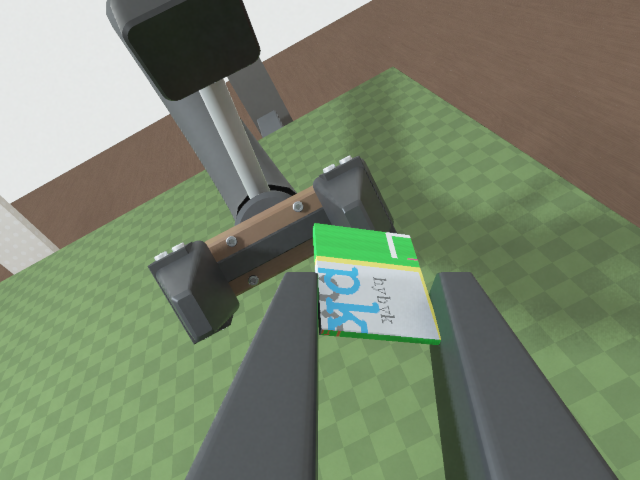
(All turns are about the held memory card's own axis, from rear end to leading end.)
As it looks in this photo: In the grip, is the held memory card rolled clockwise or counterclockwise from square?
clockwise
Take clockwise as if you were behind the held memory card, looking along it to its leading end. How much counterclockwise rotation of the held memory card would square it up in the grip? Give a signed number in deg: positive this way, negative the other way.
+12
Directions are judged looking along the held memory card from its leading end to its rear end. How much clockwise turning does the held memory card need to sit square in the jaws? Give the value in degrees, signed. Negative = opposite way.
+12
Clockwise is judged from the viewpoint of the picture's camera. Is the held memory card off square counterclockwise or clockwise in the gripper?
clockwise
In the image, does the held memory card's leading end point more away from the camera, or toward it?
away
